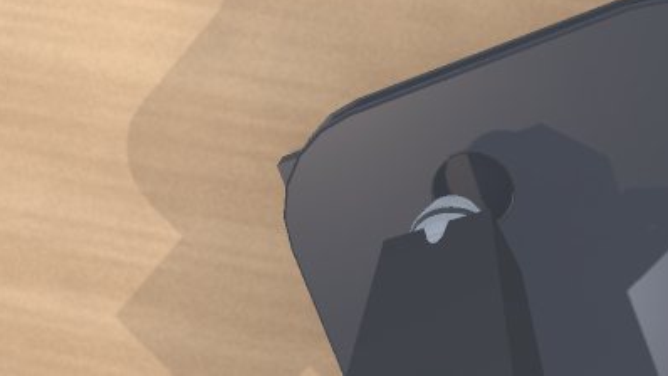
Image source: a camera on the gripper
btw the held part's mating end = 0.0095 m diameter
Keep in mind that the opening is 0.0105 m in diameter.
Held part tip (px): (453, 216)
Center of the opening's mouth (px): (472, 193)
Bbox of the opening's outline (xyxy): [432, 153, 513, 232]
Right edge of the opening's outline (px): (513, 197)
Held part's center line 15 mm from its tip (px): (451, 317)
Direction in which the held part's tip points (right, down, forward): [0.09, -0.41, 0.91]
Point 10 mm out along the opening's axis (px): (471, 220)
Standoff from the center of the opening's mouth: 17.5 mm
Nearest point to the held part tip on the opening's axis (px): (470, 243)
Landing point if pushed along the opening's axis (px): (458, 169)
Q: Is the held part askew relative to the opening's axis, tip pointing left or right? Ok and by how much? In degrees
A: 3 degrees left
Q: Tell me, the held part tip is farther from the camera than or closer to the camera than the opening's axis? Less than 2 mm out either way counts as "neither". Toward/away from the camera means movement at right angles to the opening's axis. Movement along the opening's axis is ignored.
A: Closer
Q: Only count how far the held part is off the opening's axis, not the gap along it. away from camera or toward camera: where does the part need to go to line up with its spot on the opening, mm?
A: away from camera, 3.0 mm
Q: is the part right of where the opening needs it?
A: no
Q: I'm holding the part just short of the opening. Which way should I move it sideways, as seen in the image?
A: Right.
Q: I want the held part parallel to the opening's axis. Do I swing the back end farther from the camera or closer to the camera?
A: Closer
